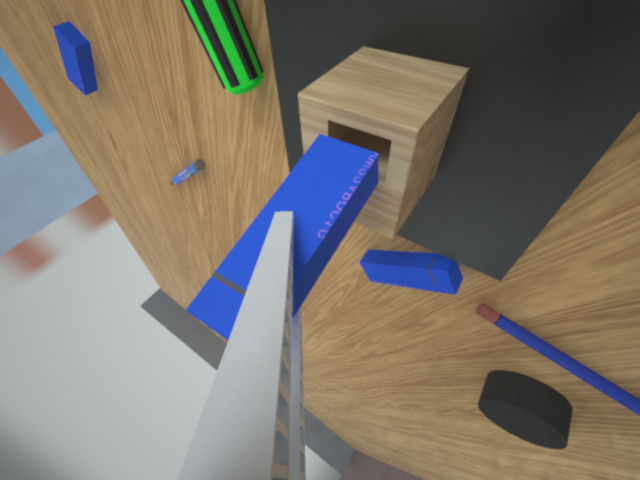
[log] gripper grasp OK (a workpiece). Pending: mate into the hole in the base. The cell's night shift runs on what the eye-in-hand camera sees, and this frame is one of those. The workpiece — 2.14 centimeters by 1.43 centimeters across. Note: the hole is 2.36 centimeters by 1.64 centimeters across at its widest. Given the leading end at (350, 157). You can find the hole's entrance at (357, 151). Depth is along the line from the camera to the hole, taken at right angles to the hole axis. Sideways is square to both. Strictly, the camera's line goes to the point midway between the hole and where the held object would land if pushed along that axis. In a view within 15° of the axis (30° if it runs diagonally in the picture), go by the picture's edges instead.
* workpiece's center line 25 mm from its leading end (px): (310, 214)
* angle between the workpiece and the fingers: 35°
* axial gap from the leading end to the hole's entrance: 4.5 mm
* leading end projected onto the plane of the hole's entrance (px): (357, 151)
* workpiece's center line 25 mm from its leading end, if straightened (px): (307, 202)

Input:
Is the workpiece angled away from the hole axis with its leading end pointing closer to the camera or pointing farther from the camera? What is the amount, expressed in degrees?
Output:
10° closer

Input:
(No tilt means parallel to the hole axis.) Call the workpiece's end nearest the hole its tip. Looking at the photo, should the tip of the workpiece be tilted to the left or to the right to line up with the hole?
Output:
To the right.

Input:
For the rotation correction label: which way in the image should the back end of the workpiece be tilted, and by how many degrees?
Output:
Left, 8°

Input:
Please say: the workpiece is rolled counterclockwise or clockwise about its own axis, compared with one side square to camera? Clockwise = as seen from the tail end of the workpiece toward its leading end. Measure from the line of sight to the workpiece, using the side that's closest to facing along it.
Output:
counterclockwise

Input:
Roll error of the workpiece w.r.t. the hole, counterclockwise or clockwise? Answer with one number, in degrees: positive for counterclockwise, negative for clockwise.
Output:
0
